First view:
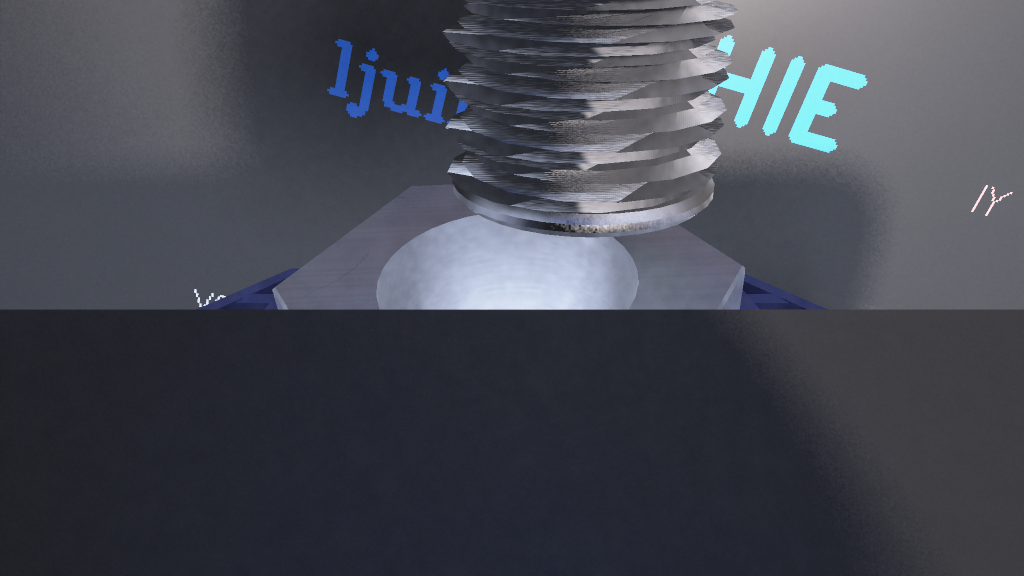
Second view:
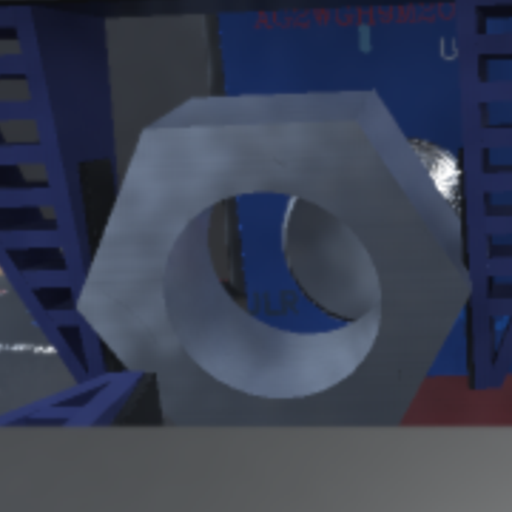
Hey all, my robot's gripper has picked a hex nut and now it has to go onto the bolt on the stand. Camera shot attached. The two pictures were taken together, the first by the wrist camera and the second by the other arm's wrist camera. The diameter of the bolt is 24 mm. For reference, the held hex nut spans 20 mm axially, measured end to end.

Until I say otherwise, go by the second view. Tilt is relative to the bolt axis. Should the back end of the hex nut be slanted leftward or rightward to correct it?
It should be slanted leftward.

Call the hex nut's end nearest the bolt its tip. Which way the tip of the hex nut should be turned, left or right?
It should be turned to the right.
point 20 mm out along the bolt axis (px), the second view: (335, 266)
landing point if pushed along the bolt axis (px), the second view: (315, 238)
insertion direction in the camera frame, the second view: [0.06, -0.28, 0.96]
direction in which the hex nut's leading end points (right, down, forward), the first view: [-0.05, -0.81, -0.58]

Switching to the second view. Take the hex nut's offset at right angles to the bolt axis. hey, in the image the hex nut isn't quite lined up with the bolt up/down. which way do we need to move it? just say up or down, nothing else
down

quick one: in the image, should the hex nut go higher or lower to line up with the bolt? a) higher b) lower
b

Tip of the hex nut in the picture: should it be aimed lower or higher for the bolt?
lower

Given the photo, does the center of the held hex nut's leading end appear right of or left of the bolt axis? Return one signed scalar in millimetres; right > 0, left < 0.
-7
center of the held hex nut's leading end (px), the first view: (506, 276)
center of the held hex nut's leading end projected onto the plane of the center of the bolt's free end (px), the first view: (506, 193)
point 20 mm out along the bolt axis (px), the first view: (573, 377)
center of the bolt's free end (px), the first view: (581, 189)
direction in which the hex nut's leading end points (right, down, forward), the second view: [0.00, -0.42, 0.91]
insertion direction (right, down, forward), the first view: [0.00, -0.89, -0.45]

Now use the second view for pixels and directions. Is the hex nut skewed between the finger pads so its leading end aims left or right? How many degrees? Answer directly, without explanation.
3.0° left
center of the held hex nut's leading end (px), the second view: (302, 246)
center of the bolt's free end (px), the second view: (364, 242)

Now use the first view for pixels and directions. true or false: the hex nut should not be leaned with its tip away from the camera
false

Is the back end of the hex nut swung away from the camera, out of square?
Yes
